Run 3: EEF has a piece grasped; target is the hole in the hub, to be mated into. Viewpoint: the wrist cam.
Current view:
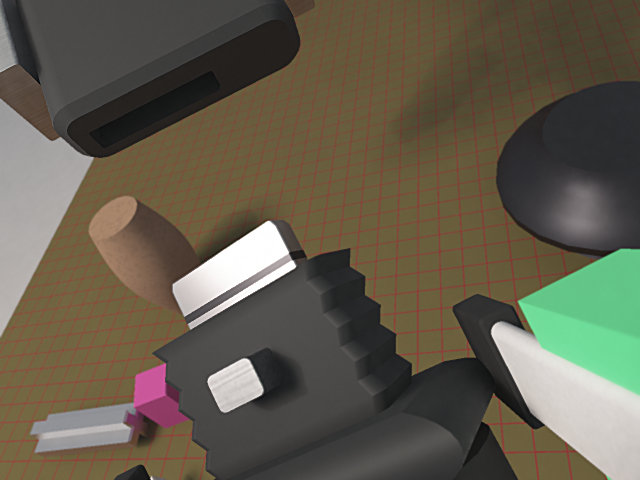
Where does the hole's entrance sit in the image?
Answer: (156, 110)
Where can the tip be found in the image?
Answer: (226, 253)
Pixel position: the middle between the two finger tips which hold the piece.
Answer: (320, 430)
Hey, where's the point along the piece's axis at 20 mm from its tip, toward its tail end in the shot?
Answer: (277, 357)
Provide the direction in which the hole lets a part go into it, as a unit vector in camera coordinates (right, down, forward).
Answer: [-0.42, -0.81, 0.41]
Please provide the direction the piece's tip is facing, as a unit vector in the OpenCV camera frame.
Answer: [-0.46, -0.88, 0.15]
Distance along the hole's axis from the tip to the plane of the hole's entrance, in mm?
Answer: 29 mm
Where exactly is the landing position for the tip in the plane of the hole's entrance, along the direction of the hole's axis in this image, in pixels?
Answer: (174, 129)
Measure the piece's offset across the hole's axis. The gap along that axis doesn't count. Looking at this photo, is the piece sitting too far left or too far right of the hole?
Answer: It's sitting too far right.
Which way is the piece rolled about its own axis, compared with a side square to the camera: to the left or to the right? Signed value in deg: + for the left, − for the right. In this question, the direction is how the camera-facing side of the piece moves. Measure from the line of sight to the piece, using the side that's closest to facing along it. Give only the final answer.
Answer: +33
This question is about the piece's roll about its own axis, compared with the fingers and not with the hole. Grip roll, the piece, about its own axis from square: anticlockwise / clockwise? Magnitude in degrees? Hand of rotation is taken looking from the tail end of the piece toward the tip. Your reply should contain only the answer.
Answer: 23° anticlockwise
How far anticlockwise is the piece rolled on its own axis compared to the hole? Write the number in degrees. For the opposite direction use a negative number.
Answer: +24
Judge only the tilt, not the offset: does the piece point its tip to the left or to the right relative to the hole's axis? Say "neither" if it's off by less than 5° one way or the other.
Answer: neither
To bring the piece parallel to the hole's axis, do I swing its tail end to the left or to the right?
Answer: Left
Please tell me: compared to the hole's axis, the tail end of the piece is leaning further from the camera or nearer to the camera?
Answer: Further
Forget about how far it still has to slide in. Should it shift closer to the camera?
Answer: Yes
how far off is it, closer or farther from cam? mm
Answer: farther, 7 mm
